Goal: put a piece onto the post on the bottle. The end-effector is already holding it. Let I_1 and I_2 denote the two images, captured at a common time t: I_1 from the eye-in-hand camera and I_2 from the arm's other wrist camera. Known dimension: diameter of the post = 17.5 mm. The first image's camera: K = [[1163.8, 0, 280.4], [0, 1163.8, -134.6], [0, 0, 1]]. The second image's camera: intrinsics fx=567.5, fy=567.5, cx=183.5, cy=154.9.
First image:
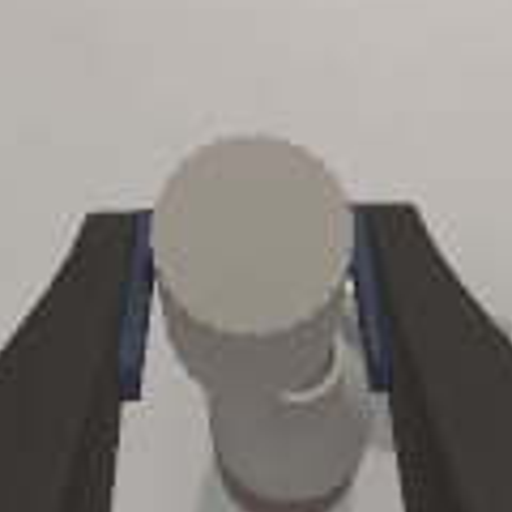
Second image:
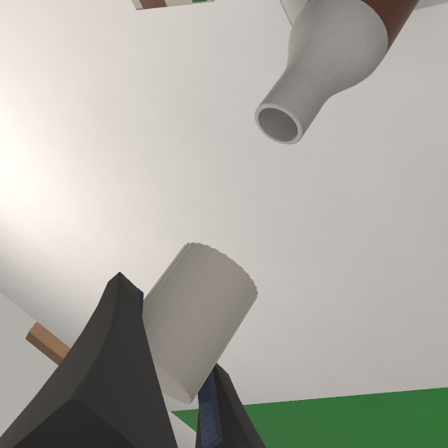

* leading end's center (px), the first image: (251, 310)
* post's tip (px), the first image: (296, 350)
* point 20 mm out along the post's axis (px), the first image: (298, 320)
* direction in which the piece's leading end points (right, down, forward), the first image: [-0.02, 0.60, 0.80]
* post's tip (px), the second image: (277, 125)
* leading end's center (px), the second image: (219, 272)
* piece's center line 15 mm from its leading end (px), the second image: (188, 317)
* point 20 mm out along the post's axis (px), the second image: (248, 166)
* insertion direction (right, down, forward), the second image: [0.54, -0.67, 0.51]
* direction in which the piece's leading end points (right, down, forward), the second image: [0.56, -0.67, 0.50]
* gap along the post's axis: 56.3 mm
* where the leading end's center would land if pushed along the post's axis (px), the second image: (309, 135)
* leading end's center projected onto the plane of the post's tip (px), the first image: (254, 399)
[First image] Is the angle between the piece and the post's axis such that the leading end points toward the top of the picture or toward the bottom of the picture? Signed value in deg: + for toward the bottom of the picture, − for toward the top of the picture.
1.3
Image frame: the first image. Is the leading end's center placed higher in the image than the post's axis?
no
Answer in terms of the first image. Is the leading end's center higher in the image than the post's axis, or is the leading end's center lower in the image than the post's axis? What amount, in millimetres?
8.1 mm lower
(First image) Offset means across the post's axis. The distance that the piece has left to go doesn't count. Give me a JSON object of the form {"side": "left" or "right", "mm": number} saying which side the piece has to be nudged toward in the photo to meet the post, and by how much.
{"side": "right", "mm": 7.4}
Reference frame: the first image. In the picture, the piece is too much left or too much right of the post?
Too much left
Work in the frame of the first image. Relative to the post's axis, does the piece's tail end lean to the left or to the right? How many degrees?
0.5° right
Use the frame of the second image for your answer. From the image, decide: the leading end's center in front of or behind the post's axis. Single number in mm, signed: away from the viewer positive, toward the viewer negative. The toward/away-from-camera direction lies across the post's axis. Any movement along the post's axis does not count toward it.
-4.3
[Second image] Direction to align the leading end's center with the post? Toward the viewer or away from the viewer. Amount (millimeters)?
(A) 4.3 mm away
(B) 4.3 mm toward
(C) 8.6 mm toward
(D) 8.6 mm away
A
